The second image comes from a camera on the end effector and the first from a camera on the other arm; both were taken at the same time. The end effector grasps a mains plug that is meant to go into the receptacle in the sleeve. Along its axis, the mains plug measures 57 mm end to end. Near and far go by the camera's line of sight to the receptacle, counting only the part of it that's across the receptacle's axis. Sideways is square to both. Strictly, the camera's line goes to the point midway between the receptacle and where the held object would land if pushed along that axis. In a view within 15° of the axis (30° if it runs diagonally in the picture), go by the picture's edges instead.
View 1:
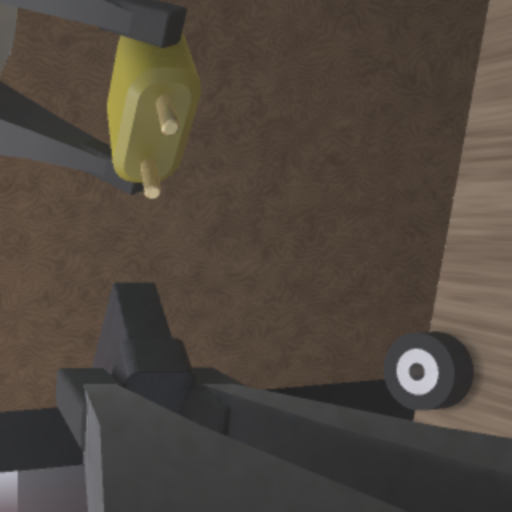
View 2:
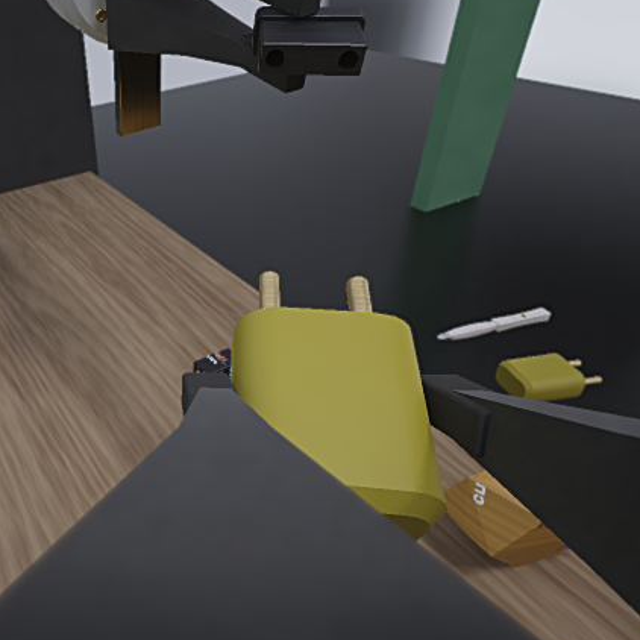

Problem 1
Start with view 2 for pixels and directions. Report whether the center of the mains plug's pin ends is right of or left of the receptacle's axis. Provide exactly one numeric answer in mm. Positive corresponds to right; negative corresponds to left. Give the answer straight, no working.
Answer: -7.1
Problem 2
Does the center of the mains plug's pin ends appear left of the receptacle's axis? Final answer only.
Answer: Yes
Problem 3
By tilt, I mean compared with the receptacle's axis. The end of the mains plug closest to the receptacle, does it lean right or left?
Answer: It leans right.
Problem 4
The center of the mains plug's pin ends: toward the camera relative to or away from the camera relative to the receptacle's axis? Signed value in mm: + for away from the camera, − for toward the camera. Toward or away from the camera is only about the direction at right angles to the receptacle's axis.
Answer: 21.0
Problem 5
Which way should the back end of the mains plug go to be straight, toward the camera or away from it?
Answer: Toward the camera, by 5.8°.
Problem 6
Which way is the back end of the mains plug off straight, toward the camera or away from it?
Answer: Away from the camera, by 5.8°.
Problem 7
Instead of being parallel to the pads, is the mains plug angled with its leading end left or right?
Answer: Right
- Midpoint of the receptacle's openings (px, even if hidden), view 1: (119, 331)
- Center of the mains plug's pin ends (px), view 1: (161, 162)
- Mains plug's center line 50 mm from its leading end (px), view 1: (144, 80)
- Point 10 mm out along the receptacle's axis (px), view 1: (111, 298)
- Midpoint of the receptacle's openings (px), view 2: (311, 59)
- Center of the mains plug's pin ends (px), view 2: (312, 279)
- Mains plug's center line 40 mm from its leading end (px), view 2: (325, 435)
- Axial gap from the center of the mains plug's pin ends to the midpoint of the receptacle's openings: 64.4 mm
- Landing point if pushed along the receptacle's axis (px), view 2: (295, 140)
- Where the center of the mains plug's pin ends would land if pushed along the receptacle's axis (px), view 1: (229, 331)
